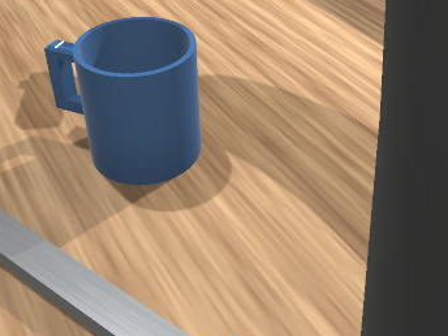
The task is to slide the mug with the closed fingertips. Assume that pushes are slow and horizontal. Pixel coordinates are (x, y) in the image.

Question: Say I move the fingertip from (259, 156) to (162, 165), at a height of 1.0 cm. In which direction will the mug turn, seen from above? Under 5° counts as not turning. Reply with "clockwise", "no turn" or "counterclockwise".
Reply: clockwise

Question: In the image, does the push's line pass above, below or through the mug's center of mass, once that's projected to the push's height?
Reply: Below it

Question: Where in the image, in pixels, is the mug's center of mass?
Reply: (133, 104)

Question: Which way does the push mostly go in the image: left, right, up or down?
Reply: left
